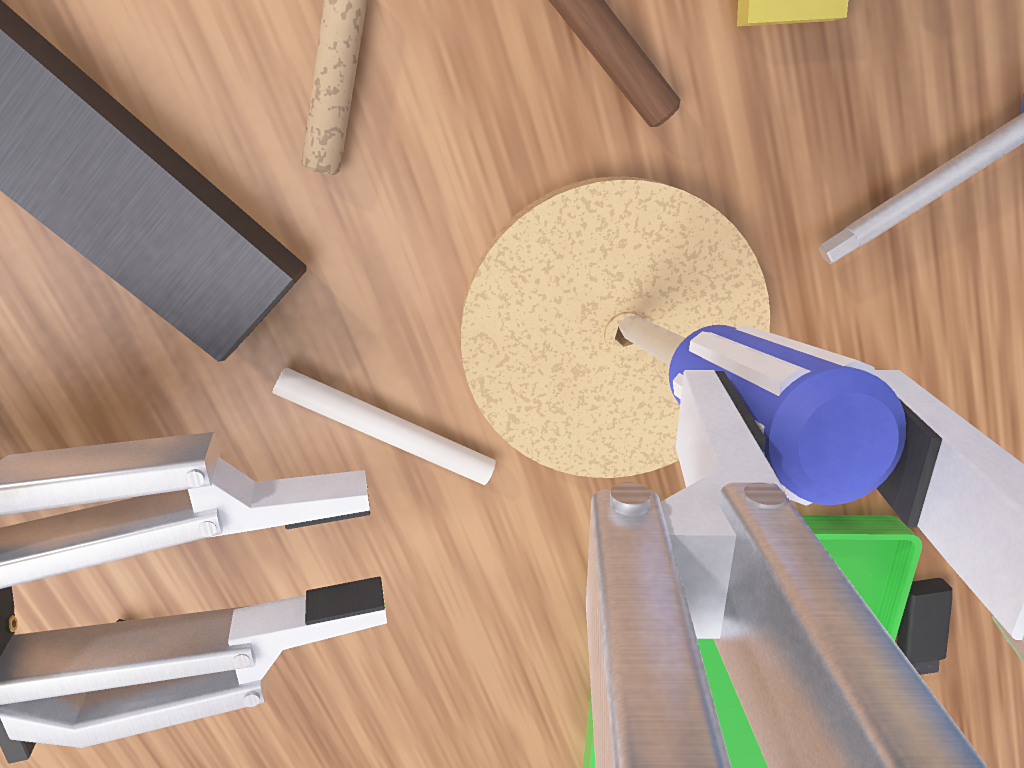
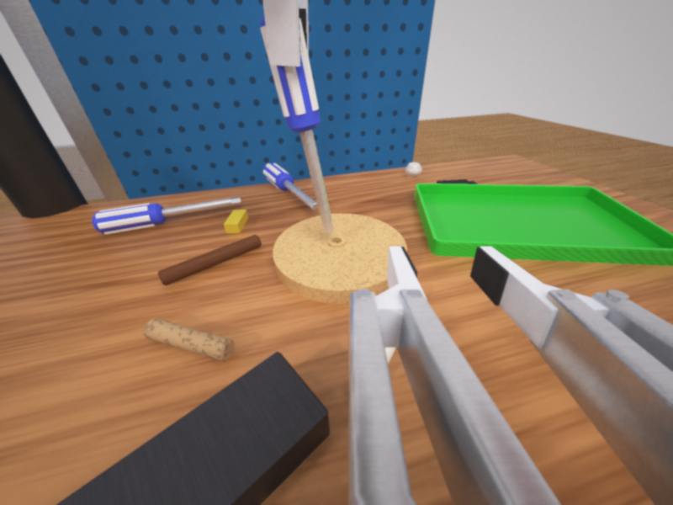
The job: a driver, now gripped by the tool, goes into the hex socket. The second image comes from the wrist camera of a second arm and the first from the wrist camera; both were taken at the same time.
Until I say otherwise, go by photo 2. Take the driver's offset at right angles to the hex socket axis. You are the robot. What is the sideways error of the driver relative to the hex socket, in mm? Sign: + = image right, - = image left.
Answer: -5 mm
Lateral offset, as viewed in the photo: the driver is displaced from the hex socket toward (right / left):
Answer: Left
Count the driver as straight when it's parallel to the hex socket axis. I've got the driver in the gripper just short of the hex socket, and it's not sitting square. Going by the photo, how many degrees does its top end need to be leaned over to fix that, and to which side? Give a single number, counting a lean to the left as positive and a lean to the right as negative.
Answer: -9°
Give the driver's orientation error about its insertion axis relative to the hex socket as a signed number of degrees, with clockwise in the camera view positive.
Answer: 16°
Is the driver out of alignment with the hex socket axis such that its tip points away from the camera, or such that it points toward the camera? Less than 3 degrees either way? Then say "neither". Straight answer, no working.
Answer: neither
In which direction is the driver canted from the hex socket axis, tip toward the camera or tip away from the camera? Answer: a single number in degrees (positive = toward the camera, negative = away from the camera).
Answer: +2
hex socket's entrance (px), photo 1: [627, 334]
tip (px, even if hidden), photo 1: [630, 326]
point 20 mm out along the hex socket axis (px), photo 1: [640, 354]
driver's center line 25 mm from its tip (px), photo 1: [651, 337]
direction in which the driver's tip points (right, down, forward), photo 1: [-0.07, -0.20, 0.98]
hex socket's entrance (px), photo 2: [336, 240]
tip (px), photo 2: [329, 231]
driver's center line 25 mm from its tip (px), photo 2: [322, 202]
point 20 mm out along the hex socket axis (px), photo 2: [336, 218]
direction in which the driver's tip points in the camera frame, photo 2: [0.19, 0.81, 0.55]
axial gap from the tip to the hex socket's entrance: 9 mm
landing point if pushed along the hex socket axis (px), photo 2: [329, 240]
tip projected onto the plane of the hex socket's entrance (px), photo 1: [625, 319]
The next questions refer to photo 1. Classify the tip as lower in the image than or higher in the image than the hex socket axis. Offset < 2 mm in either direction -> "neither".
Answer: higher
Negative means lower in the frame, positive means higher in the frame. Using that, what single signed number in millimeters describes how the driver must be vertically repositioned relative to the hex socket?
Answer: -5 mm
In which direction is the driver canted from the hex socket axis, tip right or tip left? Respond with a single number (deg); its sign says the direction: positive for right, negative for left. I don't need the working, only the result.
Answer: -1
